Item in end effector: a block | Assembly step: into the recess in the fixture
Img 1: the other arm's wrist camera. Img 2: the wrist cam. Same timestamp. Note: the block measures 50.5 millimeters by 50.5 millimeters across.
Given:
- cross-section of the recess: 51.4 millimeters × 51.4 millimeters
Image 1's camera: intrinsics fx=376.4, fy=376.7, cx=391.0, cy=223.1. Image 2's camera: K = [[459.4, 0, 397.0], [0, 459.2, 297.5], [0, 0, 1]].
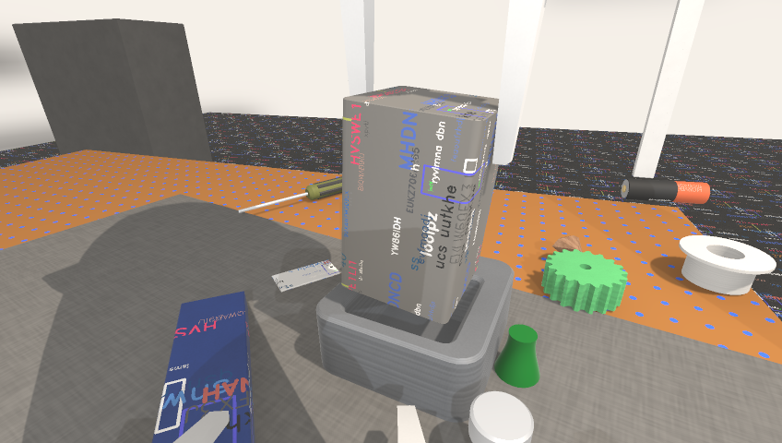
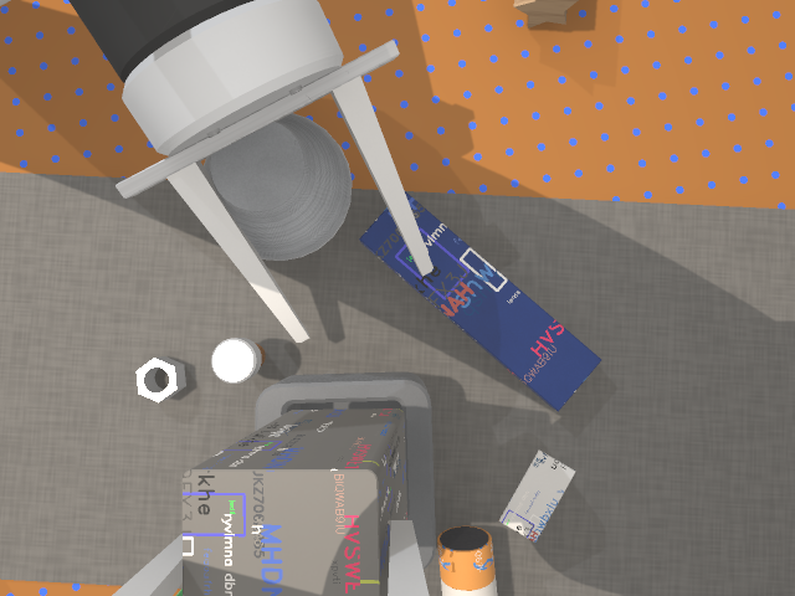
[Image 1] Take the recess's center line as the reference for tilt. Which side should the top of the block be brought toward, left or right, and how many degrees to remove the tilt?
Left, 5°

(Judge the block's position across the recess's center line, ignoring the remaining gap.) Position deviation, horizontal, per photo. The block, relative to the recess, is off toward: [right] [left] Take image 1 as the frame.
Left

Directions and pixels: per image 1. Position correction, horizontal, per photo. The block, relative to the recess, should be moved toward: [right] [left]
Right

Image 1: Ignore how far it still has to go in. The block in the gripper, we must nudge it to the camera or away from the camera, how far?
To the camera, 1.2 mm.

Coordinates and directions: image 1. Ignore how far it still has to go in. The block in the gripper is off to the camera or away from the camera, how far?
Away from the camera, 1.2 mm.

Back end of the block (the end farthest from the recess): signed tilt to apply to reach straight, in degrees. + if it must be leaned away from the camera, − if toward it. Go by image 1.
3°
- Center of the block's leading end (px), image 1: [413, 275]
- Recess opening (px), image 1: [415, 292]
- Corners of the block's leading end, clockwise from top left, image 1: [338, 285], [389, 238], [478, 265], [445, 326]
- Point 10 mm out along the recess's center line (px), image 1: [416, 274]
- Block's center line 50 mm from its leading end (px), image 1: [424, 176]
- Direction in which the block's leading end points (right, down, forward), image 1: [-0.07, 0.89, 0.46]
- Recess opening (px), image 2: [344, 461]
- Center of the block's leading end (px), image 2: [346, 469]
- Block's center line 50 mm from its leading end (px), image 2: [313, 520]
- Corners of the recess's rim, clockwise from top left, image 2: [285, 404], [401, 401], [405, 519], [287, 522]
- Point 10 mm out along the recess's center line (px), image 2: [342, 469]
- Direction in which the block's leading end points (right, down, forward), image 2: [0.10, 0.05, 0.99]
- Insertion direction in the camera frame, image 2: [0.00, 0.04, 1.00]
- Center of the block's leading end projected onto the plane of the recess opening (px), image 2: [348, 463]
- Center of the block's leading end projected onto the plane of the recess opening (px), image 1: [412, 290]
